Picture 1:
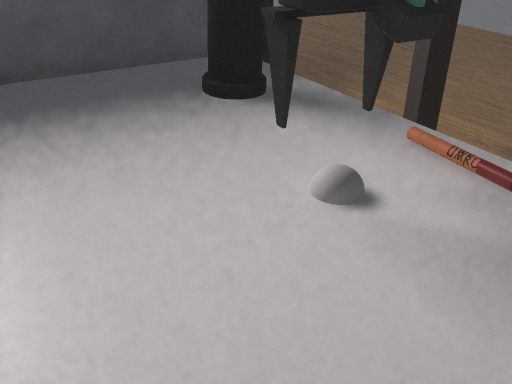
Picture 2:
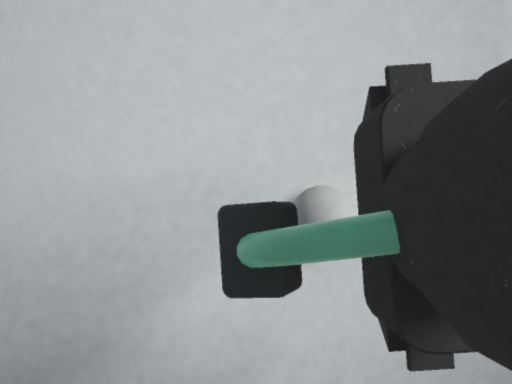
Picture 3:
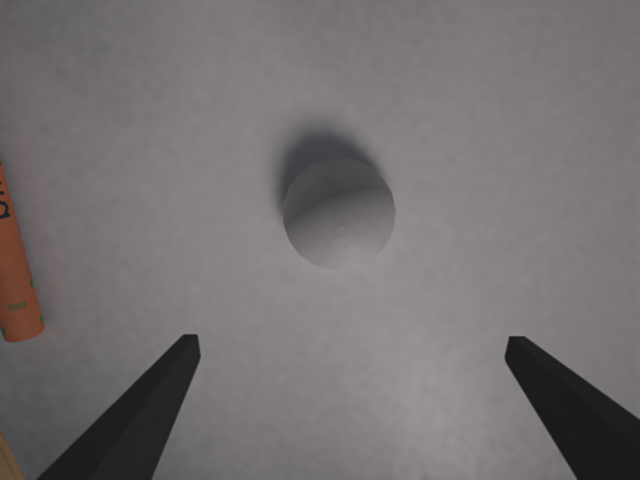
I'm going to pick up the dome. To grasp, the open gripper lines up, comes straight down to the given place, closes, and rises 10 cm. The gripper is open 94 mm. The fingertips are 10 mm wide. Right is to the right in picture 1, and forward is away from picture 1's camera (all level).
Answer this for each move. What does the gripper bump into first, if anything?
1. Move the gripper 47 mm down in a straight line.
Nothing
